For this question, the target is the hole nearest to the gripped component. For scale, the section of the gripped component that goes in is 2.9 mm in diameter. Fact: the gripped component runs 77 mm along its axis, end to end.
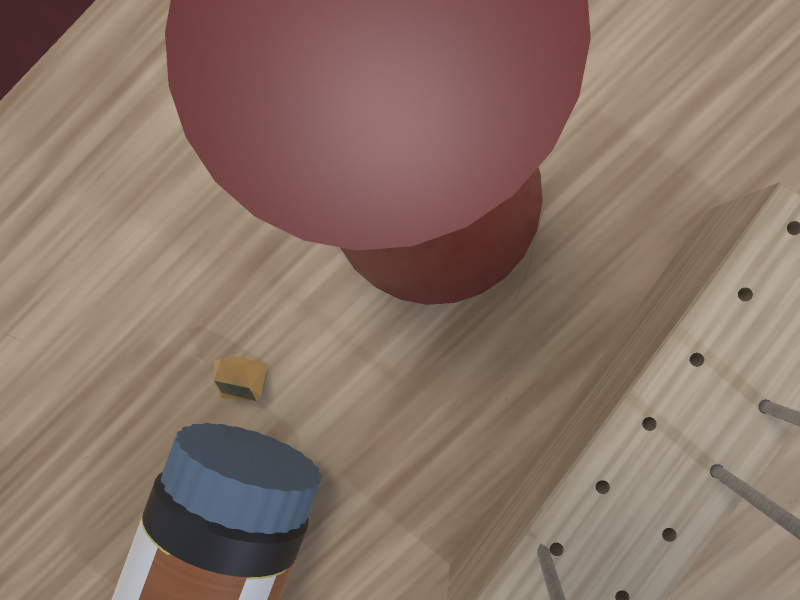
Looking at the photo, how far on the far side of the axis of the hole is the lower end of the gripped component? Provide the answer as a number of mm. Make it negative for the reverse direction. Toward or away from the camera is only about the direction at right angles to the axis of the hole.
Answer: -2.6

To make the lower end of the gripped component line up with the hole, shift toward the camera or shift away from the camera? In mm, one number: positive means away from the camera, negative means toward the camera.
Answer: +2.6

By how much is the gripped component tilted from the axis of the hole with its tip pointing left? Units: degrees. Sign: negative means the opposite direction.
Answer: +0.7

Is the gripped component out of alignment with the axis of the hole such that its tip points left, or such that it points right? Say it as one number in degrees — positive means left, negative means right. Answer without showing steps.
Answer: +0.7

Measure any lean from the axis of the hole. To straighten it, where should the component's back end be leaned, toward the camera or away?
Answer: It should be leaned toward the camera.

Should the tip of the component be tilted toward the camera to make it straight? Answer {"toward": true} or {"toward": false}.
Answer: {"toward": false}

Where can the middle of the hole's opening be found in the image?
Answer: [556, 549]

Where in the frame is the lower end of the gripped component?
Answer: [540, 544]

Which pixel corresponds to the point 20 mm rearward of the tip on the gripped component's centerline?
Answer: [553, 586]

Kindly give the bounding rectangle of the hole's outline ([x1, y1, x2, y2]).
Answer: [549, 542, 563, 556]

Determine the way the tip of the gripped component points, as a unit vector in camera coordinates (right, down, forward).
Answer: [0.08, -0.04, 1.00]

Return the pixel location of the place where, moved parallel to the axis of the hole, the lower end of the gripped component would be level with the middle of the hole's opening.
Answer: [540, 541]

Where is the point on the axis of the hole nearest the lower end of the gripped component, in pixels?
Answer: [557, 551]
